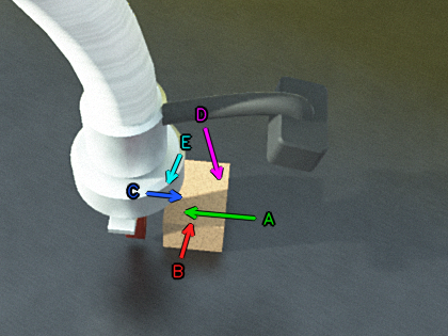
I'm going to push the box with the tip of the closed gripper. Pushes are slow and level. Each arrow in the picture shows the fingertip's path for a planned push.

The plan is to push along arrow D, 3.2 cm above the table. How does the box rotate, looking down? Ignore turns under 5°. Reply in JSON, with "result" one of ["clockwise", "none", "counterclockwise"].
{"result": "clockwise"}
